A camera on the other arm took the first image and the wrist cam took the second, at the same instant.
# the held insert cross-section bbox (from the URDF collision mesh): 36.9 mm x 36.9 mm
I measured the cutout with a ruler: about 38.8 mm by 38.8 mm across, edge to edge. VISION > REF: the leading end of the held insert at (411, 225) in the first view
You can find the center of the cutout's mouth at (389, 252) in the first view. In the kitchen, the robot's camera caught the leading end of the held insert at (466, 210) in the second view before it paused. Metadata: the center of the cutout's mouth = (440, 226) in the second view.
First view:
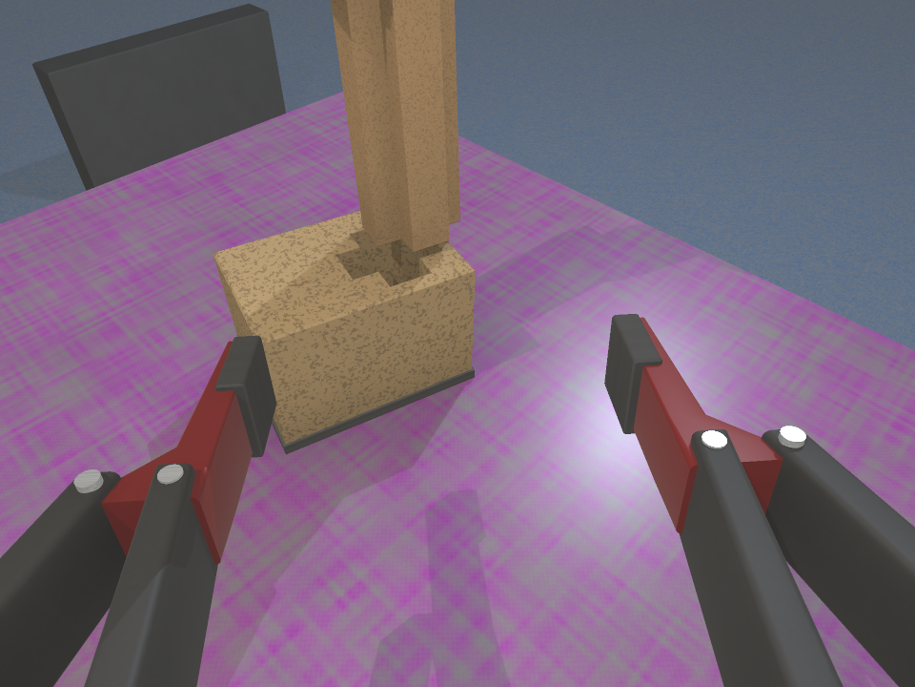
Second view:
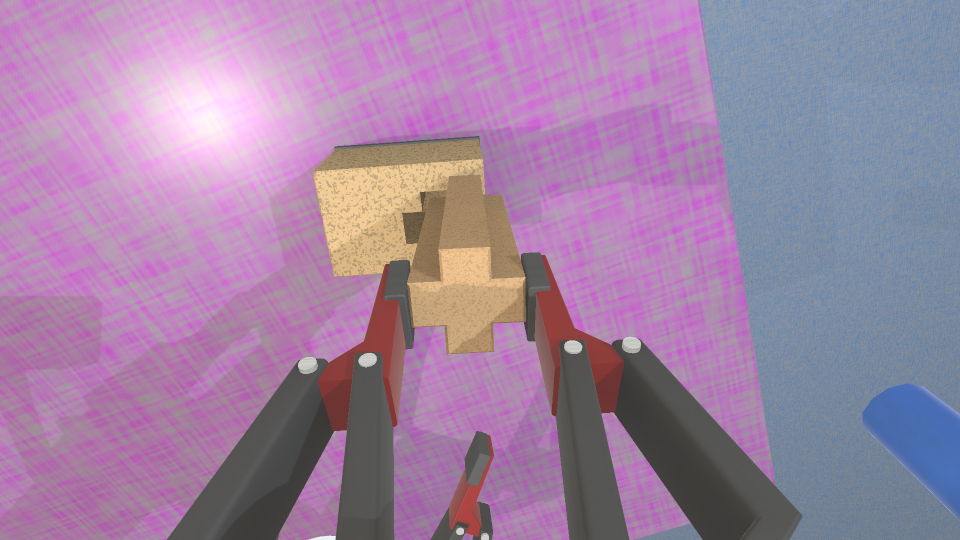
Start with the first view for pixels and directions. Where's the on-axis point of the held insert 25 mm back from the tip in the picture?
(407, 170)

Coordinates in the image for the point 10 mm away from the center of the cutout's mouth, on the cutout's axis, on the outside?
(387, 231)

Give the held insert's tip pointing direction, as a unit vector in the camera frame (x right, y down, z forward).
[0.03, 0.74, 0.68]

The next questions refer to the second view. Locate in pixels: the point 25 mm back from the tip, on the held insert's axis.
(466, 224)

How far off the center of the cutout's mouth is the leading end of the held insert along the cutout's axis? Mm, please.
3 mm

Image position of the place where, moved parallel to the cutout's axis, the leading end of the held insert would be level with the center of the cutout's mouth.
(466, 208)

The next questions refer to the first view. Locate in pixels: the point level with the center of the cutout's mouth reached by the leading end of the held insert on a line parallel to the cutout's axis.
(412, 231)

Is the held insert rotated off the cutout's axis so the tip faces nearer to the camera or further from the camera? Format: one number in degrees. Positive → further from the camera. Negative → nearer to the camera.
-2

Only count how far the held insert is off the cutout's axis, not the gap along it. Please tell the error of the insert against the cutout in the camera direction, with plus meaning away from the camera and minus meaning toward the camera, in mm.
+14 mm

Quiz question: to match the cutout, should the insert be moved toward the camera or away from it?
Toward it

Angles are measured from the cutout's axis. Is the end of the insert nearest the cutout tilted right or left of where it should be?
right

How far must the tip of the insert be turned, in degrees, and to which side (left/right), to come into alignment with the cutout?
2 degrees, left

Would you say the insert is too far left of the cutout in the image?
No

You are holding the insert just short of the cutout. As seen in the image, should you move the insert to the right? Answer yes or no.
No
